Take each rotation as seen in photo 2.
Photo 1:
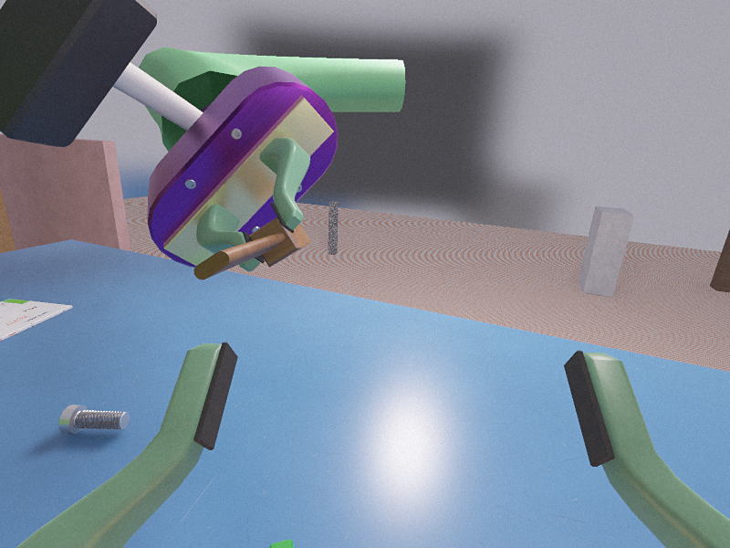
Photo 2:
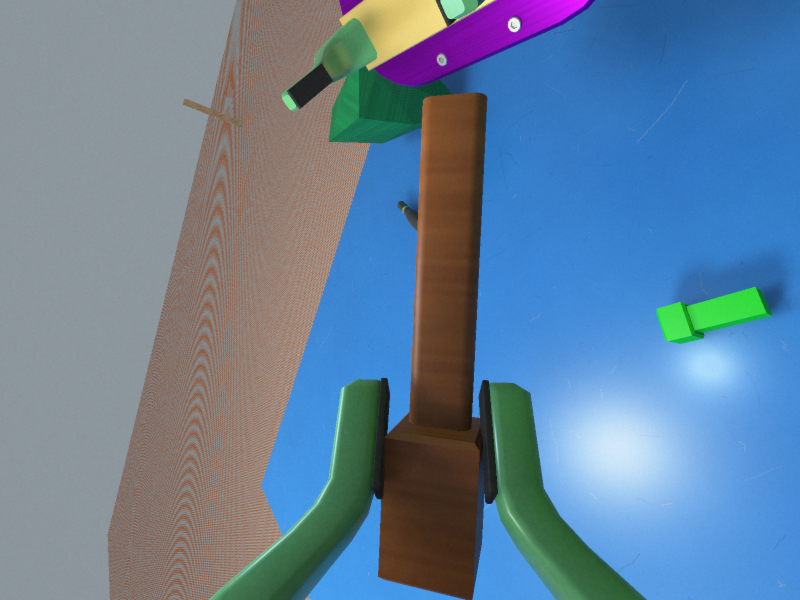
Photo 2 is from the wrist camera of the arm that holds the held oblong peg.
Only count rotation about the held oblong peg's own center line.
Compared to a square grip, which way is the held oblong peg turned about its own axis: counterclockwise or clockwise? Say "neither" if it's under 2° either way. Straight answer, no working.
counterclockwise
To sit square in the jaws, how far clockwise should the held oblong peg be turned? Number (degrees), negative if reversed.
12
